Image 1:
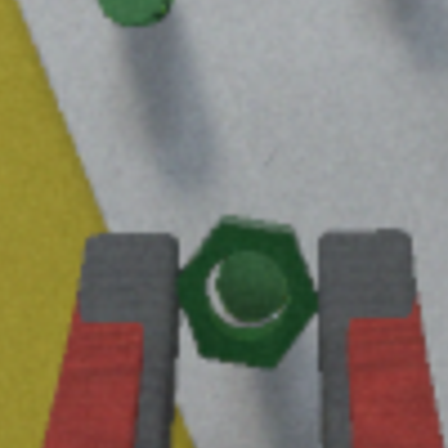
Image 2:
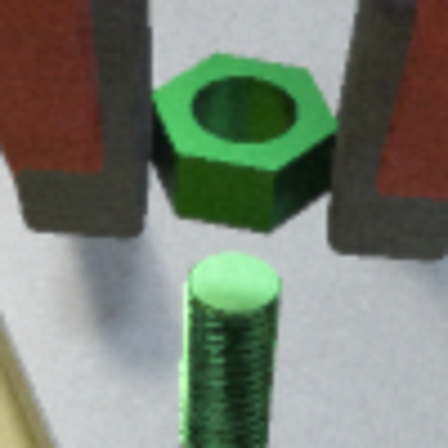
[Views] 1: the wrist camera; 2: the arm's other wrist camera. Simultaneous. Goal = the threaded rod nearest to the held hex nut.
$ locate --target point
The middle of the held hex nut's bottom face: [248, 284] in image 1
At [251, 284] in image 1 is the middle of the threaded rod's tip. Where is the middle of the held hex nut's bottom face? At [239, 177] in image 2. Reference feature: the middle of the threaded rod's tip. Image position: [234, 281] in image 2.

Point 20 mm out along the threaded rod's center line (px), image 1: [245, 319]
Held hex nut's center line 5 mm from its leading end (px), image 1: [247, 295]
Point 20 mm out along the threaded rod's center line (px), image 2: [252, 4]
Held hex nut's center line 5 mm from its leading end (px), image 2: [244, 110]
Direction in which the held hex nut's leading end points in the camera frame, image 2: [-0.05, 0.69, 0.72]
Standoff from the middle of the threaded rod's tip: 7.4 mm
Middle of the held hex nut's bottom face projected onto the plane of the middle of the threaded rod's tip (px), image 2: [233, 272]
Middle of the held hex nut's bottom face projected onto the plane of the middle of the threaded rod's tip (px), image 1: [250, 273]

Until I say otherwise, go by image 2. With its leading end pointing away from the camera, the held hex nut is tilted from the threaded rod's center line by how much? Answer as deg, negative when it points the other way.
2.1

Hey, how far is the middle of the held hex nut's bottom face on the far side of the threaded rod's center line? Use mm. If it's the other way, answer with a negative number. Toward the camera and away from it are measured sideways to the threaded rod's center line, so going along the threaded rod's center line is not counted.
0.8

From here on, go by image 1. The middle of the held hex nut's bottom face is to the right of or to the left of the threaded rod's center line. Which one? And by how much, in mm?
Left, 0.1 mm
